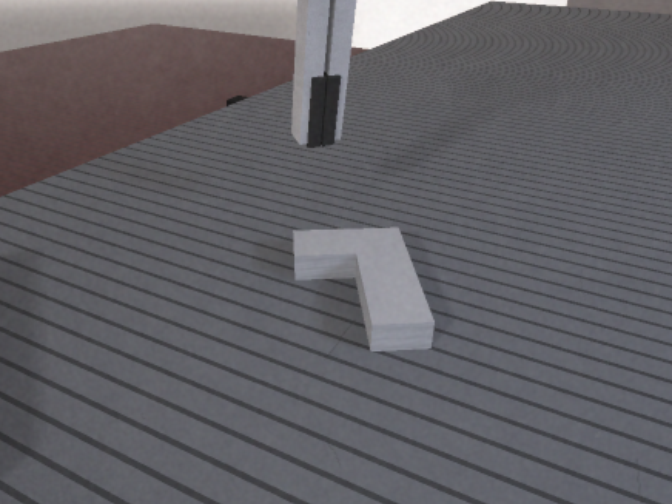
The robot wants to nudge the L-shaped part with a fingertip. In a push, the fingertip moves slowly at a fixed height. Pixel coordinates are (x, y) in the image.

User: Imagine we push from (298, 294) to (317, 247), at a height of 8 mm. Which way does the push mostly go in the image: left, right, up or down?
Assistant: up

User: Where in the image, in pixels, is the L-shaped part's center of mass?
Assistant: (368, 273)

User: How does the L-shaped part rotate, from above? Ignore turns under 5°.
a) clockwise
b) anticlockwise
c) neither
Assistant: a
